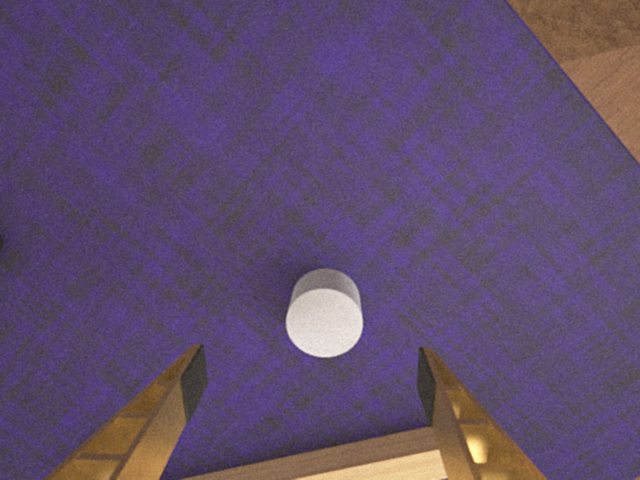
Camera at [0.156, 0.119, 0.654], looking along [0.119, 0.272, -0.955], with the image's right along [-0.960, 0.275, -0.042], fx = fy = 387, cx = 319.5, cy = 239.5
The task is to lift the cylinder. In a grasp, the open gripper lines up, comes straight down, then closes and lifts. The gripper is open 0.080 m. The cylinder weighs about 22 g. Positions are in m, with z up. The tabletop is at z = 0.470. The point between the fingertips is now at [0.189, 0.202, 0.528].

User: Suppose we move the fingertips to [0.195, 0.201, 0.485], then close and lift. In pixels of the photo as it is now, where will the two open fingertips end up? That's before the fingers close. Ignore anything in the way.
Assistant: [223, 312] and [386, 313]

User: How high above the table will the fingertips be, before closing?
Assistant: 0.015 m

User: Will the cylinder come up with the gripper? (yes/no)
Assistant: yes

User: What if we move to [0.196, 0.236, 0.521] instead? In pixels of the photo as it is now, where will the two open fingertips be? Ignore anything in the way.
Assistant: [224, 425] and [413, 429]

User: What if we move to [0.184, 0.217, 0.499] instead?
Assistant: [248, 352] and [421, 354]

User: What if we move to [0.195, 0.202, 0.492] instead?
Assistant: [218, 320] and [388, 322]
